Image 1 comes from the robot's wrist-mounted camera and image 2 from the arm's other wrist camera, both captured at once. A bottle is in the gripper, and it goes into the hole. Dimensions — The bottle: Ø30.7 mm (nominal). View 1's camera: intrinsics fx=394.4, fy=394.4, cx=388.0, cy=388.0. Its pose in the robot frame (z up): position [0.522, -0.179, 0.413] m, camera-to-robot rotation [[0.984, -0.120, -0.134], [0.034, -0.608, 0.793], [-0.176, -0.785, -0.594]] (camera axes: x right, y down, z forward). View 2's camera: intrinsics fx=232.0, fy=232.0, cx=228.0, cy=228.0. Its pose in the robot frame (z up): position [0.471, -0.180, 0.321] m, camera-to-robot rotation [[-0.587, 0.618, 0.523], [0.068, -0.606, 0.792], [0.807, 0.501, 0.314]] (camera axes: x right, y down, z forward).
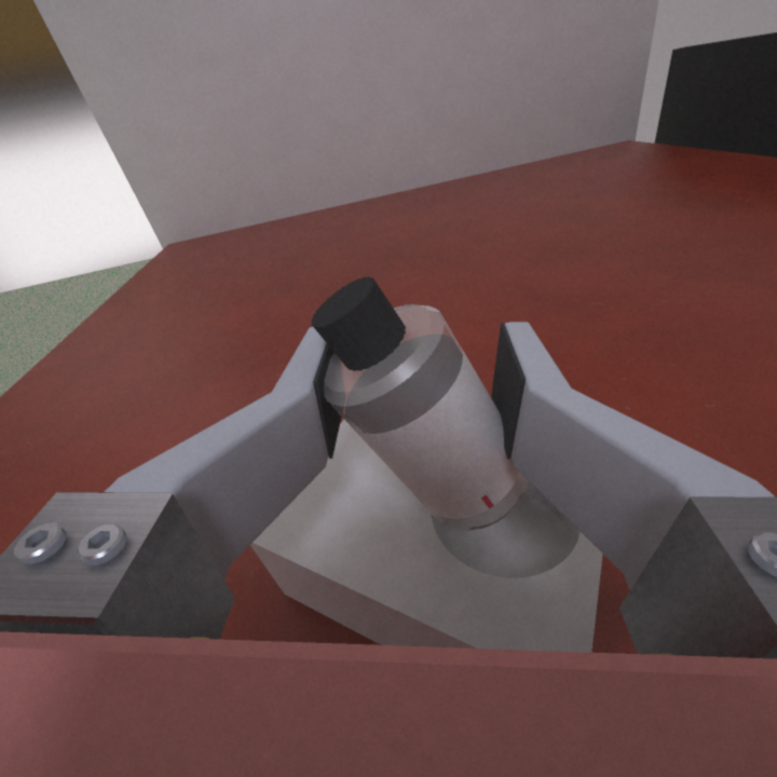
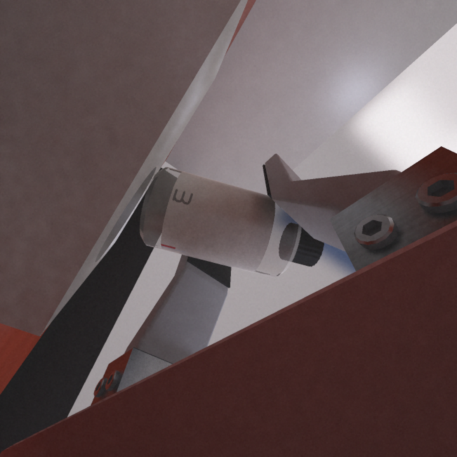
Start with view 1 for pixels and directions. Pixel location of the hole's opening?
(502, 507)
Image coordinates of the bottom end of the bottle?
(477, 483)
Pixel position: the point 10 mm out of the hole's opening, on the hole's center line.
(502, 484)
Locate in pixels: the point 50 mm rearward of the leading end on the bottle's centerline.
(384, 358)
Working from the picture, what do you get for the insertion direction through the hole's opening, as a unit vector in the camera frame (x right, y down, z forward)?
[0.18, 0.78, 0.59]
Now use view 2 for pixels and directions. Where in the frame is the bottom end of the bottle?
(153, 205)
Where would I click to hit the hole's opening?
(127, 213)
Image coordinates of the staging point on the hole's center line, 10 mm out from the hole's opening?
(151, 226)
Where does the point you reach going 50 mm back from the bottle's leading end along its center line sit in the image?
(276, 238)
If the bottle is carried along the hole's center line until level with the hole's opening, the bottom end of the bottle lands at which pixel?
(138, 196)
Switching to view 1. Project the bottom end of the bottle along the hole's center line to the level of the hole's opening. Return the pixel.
(478, 496)
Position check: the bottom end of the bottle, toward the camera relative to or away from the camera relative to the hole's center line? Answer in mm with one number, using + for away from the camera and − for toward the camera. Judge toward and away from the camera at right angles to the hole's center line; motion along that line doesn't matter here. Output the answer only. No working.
3.4
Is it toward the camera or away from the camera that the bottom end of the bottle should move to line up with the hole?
toward
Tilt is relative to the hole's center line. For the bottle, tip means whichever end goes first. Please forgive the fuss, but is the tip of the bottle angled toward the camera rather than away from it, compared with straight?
No
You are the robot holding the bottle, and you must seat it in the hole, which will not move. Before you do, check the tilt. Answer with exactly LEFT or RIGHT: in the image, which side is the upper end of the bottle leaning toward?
LEFT
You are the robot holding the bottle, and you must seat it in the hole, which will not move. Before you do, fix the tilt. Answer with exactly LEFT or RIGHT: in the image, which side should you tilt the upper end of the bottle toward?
RIGHT
